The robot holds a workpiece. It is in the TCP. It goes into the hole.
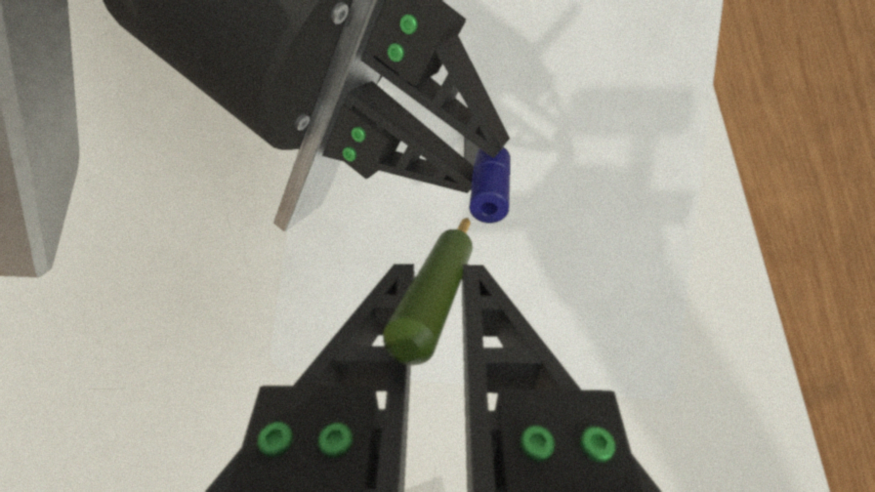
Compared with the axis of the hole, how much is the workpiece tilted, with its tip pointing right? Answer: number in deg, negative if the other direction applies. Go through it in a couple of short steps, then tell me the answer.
Tip at (467, 218)
50 mm back along its center line: (422, 314)
If it were straight, that would be at (446, 394)
The difference has a component of 28.0 px left
At about 5.72 px/mm, that's 28.0 / 5.72 = 4.9 mm
Its back end leans asin(4.9 / 50) = 6° that way, so its tip points right
Answer: 6
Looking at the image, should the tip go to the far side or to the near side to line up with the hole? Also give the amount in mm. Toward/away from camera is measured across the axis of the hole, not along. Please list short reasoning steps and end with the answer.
Tip at (467, 218), hole at (488, 209)
Gap along the axis ≈ 2.3 mm
Pushed straight in, it lands at (468, 212)
Its miss has a component of 4.9 px to the far side
Scale that way ≈ 2.95 px/mm
Offset = 4.9 / 2.95 = 1.7 mm
Answer: 1.7 mm to the near side
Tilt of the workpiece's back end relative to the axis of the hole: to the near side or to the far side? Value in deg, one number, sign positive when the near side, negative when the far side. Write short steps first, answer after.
If it were straight, the workpiece would be seen about 41° from end-on
It's seen about 20° from end-on
Its back end leans 41 - 20 = 21° to the near side, so its tip points to the far side
Answer: 21
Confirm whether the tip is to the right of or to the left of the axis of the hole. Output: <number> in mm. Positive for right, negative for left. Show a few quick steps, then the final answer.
Tip at (467, 218), hole at (488, 209)
Gap along the axis ≈ 2.3 mm
Pushed straight in, it lands at (468, 212)
Its miss has a component of 19.9 px left
Scale that way ≈ 3.84 px/mm
Offset = 19.9 / 3.84 = 5.2 mm
Answer: -5.2
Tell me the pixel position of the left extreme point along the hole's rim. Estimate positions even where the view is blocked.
(480, 208)
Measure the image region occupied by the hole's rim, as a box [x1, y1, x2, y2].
[480, 203, 496, 215]
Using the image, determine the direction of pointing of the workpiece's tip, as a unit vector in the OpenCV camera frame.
[0.21, -0.37, 0.91]
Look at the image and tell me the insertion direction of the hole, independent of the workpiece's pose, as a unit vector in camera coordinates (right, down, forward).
[0.13, -0.69, 0.71]
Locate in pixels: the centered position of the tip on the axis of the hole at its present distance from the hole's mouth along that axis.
(488, 215)
